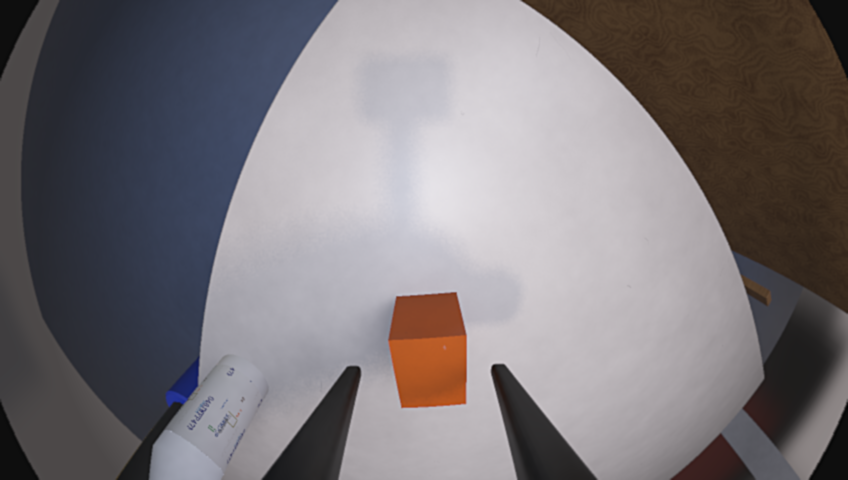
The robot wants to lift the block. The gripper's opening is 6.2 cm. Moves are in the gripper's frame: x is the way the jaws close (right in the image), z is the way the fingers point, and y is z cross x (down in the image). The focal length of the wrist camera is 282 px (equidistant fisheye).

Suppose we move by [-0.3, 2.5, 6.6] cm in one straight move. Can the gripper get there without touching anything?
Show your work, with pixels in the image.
Path of the gripper's tip: [426, 372] to [421, 334]
Height above the table: 5.7 cm to -0.9 cm
After 6.1 cm, a finger hits the table at [469, 332].
Answer: No.
